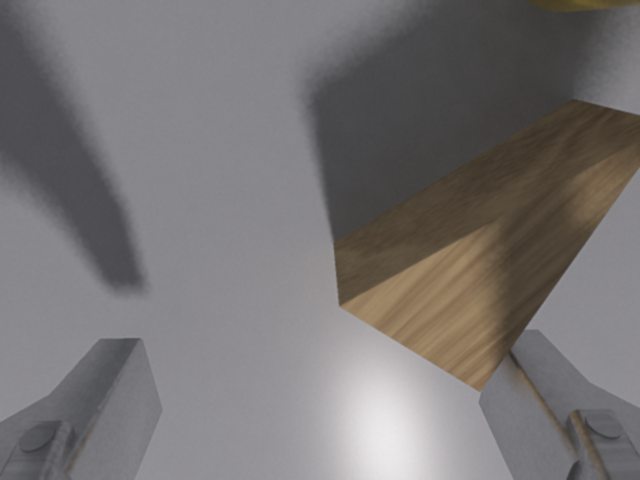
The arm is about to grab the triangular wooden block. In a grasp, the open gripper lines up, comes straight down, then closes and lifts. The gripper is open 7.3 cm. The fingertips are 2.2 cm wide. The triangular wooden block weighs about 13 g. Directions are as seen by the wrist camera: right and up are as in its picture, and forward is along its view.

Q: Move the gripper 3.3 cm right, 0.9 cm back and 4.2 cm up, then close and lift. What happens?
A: It's held firmly, and lifts cleanly.
